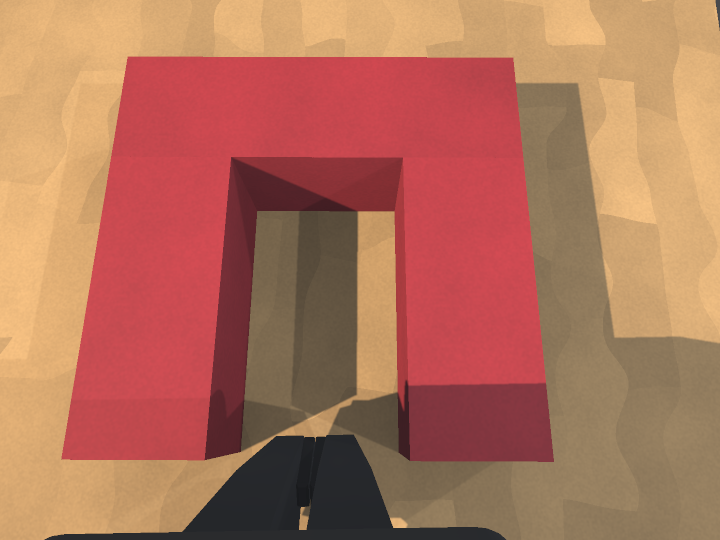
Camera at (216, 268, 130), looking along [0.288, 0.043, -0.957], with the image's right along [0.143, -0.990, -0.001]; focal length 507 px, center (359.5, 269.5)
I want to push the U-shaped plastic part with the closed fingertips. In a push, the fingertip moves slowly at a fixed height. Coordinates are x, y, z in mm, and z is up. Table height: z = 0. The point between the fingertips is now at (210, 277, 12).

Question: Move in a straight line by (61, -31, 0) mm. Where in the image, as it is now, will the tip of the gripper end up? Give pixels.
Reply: (478, 210)

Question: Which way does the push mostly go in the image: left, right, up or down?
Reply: up

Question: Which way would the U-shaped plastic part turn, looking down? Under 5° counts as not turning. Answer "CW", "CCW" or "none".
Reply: CCW
